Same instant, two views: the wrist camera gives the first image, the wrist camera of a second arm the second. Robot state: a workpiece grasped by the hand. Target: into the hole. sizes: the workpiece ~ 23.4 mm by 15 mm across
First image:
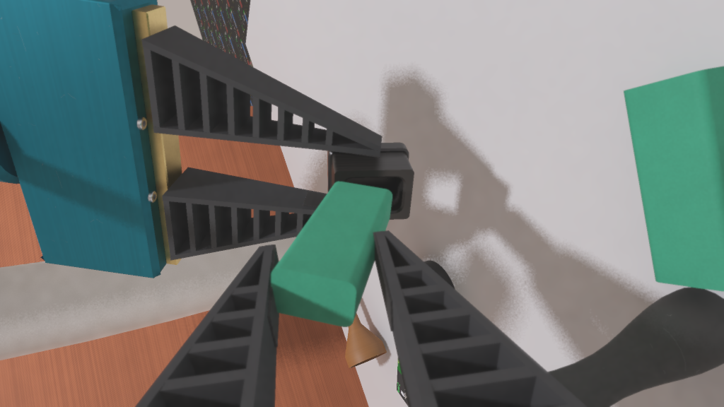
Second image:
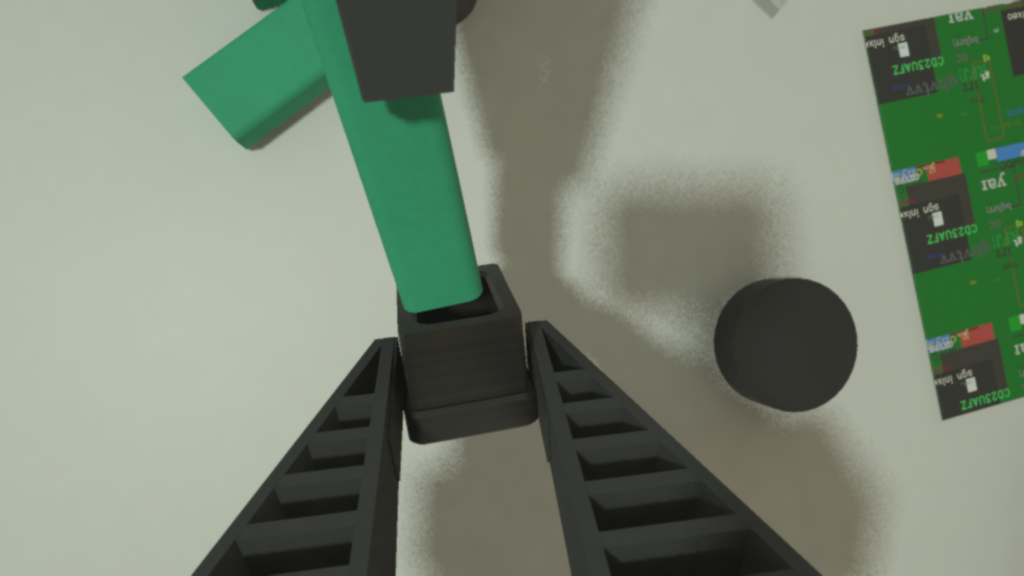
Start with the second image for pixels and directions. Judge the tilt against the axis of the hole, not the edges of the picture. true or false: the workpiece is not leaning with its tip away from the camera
false

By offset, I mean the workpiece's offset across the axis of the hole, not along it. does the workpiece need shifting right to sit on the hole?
yes

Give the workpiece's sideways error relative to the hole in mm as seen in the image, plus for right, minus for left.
-2.1 mm

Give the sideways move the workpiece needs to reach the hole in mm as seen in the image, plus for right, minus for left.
+2.1 mm

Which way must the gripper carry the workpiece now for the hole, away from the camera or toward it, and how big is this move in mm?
Away from the camera, 6.1 mm.

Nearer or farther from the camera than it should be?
nearer

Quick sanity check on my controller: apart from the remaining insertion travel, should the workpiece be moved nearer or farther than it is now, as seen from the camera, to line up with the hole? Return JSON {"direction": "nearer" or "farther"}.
{"direction": "farther"}

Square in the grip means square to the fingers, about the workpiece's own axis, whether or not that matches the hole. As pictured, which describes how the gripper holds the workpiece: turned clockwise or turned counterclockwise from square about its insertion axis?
It's held turned clockwise from square.

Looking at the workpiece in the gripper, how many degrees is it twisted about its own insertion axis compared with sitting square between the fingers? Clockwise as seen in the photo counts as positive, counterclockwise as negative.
10°

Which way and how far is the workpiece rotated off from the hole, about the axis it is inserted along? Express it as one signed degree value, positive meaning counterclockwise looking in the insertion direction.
-3°

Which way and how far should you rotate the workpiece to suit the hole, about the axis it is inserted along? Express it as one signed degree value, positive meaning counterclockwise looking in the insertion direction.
+3°

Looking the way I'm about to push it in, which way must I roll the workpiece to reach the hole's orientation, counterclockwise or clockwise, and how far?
Counterclockwise, 3°.

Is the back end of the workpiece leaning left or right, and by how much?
Left, 5°

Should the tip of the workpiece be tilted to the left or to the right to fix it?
The tip should be tilted to the left.
